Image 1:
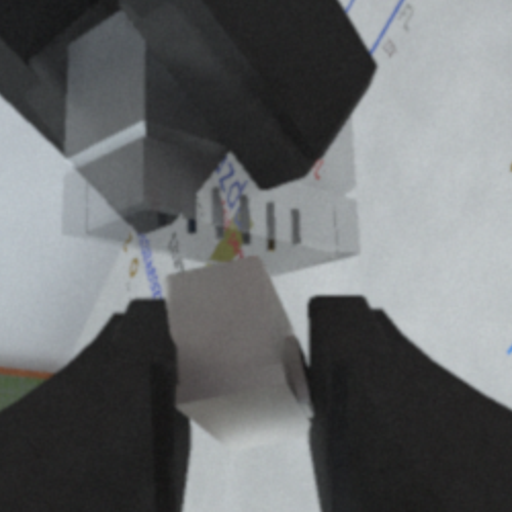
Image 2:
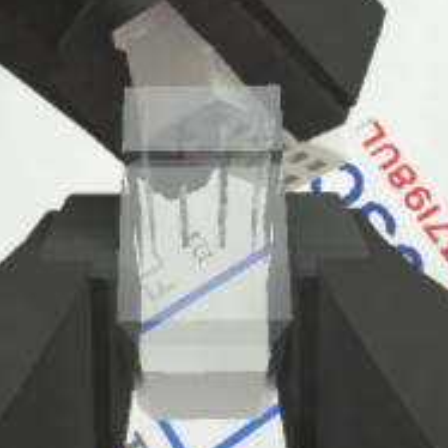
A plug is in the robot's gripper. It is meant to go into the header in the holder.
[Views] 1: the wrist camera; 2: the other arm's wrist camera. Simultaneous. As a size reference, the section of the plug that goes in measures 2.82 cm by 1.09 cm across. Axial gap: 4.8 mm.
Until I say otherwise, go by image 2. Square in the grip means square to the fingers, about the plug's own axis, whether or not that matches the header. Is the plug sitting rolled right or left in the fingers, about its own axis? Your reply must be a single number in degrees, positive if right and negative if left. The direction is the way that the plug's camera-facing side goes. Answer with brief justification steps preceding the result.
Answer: Across its leading end, its midline runs from (217, 171) to (292, 131)
Square in the fingers, that would run from (222, 173) to (287, 129)
So it's rolled about 10° right
Answer: 10
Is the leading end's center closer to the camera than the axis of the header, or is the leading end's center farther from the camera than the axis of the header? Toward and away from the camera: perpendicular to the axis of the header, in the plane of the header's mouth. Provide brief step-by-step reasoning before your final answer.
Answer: Image 2: leading end at (254, 152), header at (202, 160)
Image 1: leading end at (234, 304), header at (218, 245)
Let g be the gap along the axis, d the offset away from image 2's camera, and s the offset to the right in image 2
s ≈ 5.8 mm
In image 2 it looks 0.9 mm out along the axis: 0.9 g - 0.44 d + 0.01 s = 0.9
In image 1 it looks 1.9 mm across the axis (right is positive): 0.73 d - 0.68 s = 1.9
Solving: g = 4.8 mm, d = 8.0 mm
Answer: Farther
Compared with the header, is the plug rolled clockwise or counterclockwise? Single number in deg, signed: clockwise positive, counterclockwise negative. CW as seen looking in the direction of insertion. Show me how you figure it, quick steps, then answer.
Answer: Across its leading end, its midline runs from (217, 171) to (292, 131)
Matched to the header, that would run from (208, 161) to (300, 143)
So it's rolled about 37° clockwise
Answer: 37
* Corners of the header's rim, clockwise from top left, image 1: (80, 233), (146, 208), (342, 255), (273, 272)
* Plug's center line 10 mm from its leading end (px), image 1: (248, 384)
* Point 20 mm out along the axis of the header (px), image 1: (220, 428)
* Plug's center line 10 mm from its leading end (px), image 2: (234, 79)
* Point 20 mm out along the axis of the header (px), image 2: (201, 5)
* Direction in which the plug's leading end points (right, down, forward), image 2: [0.20, 0.85, -0.49]
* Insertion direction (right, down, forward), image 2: [0.00, 0.87, -0.49]
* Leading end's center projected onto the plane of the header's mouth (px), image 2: (255, 190)
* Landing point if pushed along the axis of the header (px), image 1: (234, 265)
